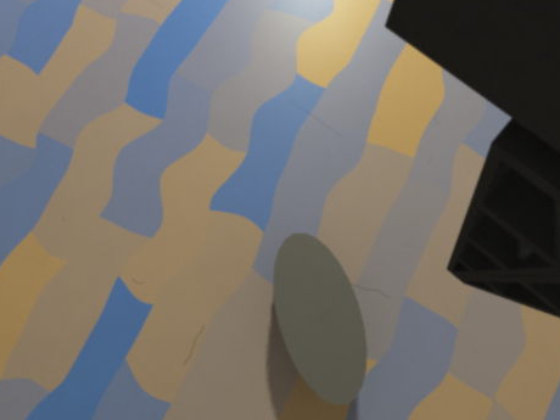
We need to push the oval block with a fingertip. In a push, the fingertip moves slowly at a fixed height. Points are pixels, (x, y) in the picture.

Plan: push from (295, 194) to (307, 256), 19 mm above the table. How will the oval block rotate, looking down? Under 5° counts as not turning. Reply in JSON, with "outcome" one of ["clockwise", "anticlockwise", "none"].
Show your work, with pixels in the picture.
In the picture, it goes mostly down.
The center of mass is at (316, 313).
The push's line passes through the center of mass.
Pushing down, through the center of mass, slides it with almost no turn.
Answer: {"outcome": "none"}
